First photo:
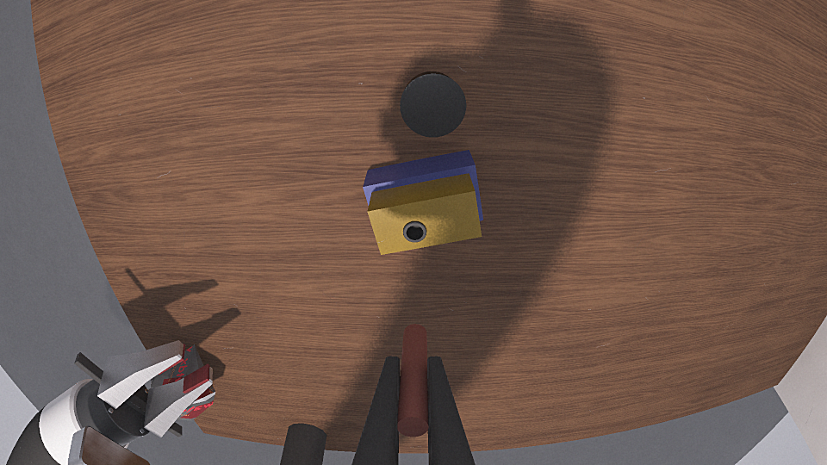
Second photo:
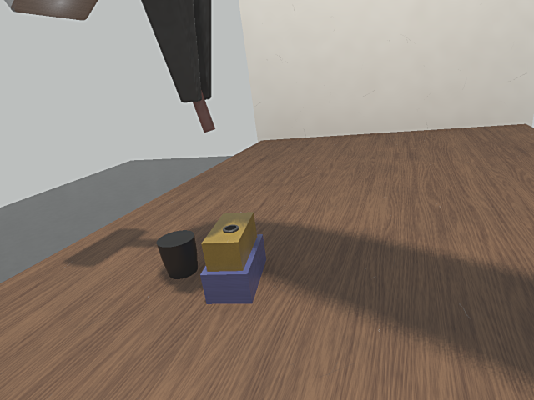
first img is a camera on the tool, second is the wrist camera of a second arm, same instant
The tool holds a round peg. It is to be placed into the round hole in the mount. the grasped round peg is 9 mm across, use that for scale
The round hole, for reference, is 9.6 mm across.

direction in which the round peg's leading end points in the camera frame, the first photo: [0.02, -0.34, 0.94]
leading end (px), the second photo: (209, 131)
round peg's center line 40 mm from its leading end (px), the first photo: (413, 407)
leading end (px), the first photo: (415, 333)
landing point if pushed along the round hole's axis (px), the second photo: (227, 227)
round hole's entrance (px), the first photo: (414, 232)
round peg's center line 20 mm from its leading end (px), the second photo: (199, 104)

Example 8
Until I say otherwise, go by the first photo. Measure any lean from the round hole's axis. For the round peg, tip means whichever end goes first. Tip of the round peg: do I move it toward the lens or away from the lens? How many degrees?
Toward the lens, 11.5°

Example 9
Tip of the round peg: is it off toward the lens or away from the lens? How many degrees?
Away from the lens, 11.5°
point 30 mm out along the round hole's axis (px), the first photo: (414, 264)
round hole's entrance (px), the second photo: (230, 227)
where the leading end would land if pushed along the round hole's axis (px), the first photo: (414, 228)

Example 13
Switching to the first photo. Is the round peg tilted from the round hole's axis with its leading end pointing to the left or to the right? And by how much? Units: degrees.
right, 1.0 degrees
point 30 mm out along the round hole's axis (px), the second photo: (224, 193)

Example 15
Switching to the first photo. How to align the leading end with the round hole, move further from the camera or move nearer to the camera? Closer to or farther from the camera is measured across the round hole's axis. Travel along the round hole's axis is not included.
further

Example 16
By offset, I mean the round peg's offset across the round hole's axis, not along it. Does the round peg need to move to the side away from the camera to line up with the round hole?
Yes
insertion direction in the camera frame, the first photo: [0.00, -0.52, 0.85]

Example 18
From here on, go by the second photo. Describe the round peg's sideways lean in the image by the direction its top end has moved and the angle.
Left, 10.4°

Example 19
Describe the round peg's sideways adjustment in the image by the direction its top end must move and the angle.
Right, 10.4°
